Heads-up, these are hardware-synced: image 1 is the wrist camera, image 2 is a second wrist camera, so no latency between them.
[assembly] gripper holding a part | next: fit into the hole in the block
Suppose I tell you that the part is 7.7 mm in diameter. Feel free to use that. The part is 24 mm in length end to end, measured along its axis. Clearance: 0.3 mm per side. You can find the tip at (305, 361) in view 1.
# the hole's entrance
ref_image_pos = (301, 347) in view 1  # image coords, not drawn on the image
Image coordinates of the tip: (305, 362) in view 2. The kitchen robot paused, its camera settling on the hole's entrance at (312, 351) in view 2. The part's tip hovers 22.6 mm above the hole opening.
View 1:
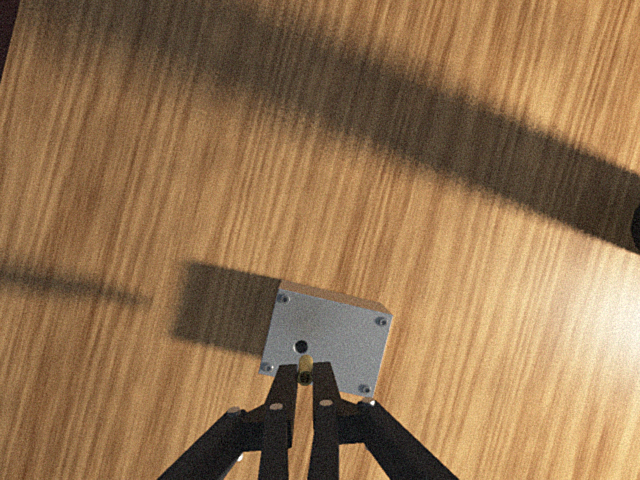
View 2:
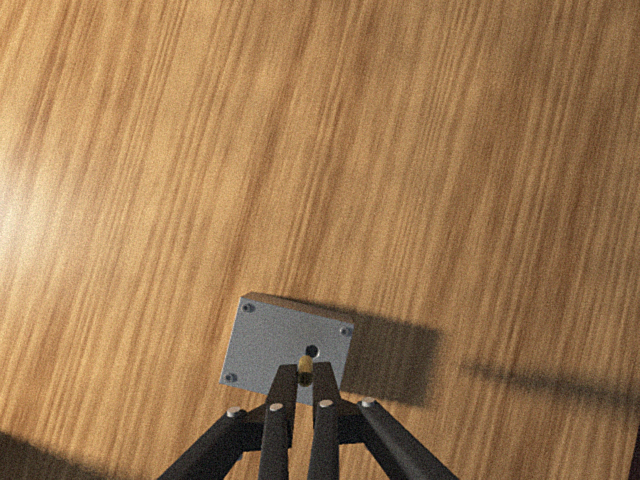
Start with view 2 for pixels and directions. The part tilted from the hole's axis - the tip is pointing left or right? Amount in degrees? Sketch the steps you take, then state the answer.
Tip at (305, 362)
20 mm back along its center line: (305, 376)
If it were straight, that would be at (304, 374)
The difference has a component of 0.7 px right
At about 2.02 px/mm, that's 0.7 / 2.02 = 0.3 mm
Its rear end leans asin(0.3 / 20) = 1° that way, so its tip points left
So: Left, 1 degree
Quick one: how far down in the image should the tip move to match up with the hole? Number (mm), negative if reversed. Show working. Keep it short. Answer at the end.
Tip at (305, 362), hole at (312, 351)
Gap along the axis ≈ 22.6 mm
Pushed straight in, it lands at (307, 351)
Its miss has a component of 0.4 px up in the image
Scale that way ≈ 1.64 px/mm
Offset = 0.4 / 1.64 = 0.2 mm
So: 0.2
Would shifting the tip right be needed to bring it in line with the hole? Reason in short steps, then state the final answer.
Tip at (305, 362), hole at (312, 351)
Gap along the axis ≈ 22.6 mm
Pushed straight in, it lands at (307, 351)
Its miss has a component of 4.9 px left
Scale that way ≈ 1.62 px/mm
Offset = 4.9 / 1.62 = 3.0 mm
So: Yes
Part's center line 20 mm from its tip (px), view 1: (305, 375)
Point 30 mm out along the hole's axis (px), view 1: (300, 366)
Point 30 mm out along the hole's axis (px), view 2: (311, 366)
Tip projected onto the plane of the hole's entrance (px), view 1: (305, 347)
